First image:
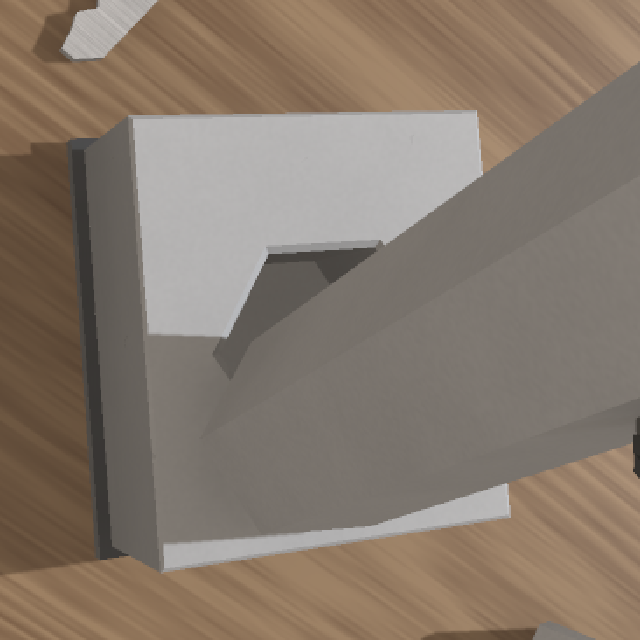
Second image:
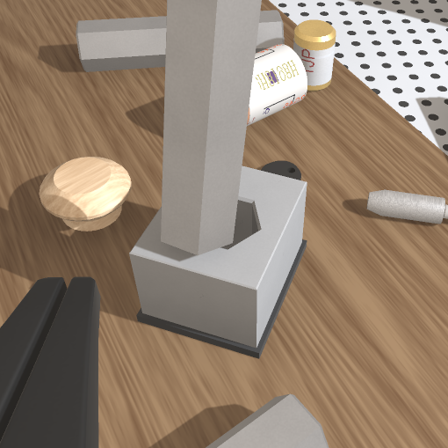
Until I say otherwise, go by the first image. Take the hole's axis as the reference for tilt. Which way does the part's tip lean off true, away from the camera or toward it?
Toward
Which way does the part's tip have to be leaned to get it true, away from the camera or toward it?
Away
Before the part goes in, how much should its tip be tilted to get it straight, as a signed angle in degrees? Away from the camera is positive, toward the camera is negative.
+2°
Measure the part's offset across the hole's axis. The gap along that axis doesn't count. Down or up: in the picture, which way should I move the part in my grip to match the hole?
up
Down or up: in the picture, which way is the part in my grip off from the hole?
down
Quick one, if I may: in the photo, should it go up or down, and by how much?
Up, 12.3 mm
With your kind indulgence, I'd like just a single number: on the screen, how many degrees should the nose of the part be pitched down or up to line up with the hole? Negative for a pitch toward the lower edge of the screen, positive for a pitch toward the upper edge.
+11°
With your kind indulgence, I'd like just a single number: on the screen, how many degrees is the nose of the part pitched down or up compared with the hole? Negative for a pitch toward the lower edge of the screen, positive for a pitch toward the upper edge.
-11°
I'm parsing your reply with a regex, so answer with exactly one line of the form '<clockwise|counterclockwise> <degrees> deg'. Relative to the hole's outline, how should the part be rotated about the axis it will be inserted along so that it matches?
counterclockwise 4 deg
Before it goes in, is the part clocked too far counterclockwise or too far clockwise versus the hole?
clockwise
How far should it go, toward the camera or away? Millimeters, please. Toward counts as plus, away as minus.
-3.2 mm
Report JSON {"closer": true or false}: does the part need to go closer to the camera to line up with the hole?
{"closer": false}
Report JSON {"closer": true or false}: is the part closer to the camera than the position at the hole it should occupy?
{"closer": true}
